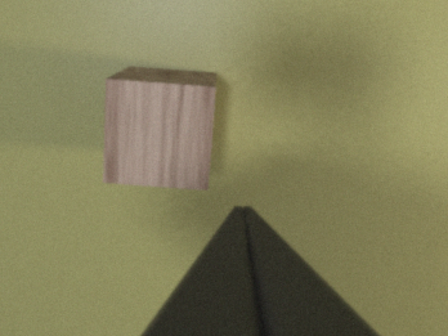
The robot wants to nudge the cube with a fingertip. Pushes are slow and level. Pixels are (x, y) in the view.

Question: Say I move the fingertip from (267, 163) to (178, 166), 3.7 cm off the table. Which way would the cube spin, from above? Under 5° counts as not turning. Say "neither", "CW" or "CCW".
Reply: CW
